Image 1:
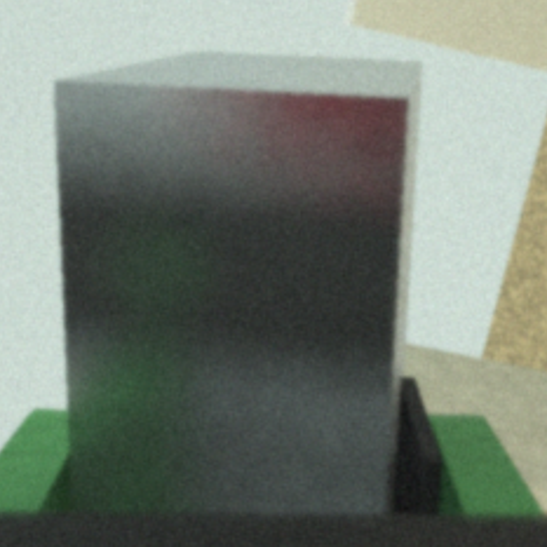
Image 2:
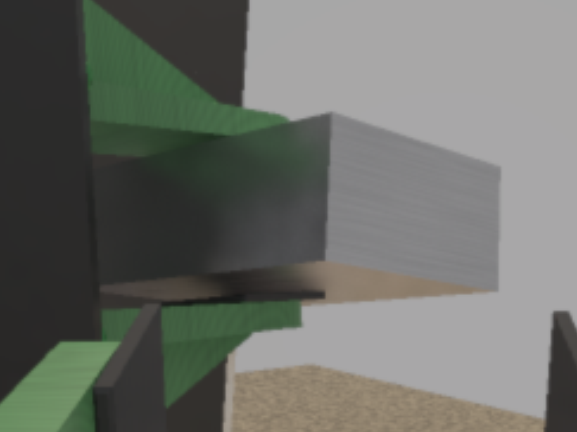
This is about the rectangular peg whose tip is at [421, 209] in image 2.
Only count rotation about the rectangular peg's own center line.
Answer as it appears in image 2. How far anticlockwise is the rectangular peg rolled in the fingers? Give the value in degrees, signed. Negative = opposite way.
-8
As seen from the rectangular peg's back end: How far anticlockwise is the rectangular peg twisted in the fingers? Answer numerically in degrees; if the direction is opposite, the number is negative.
8
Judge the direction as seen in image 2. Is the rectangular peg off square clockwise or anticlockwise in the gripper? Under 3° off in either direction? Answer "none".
Clockwise
